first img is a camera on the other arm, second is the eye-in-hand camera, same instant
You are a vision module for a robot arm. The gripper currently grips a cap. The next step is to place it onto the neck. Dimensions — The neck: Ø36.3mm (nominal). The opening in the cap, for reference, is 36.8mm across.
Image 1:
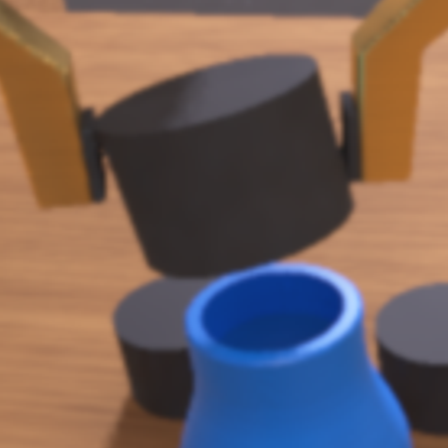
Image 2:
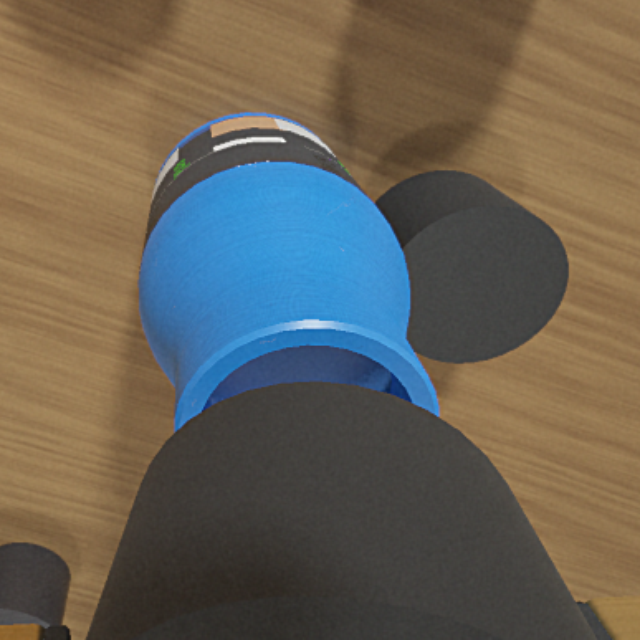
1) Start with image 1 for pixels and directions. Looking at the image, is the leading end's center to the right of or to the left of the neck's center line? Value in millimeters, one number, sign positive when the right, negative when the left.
-1.9

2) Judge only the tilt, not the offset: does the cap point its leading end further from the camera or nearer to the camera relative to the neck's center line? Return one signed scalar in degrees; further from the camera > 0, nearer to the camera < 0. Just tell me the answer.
-10

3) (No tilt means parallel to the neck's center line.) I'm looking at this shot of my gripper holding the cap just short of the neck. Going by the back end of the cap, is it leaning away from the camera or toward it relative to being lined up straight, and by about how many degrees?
Away from the camera, 10°

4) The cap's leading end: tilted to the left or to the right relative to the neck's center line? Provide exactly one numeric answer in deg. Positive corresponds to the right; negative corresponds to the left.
8

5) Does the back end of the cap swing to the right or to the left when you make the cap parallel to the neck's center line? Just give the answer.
right
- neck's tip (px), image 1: [273, 309]
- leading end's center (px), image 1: [250, 230]
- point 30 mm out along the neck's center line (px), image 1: [251, 175]
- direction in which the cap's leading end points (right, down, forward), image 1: [0.22, 0.83, 0.52]
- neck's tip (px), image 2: [305, 436]
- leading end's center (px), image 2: [318, 554]
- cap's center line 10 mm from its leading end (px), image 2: [325, 633]
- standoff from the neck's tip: 18.7 mm
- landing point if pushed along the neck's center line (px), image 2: [291, 435]
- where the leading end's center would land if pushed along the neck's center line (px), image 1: [264, 310]
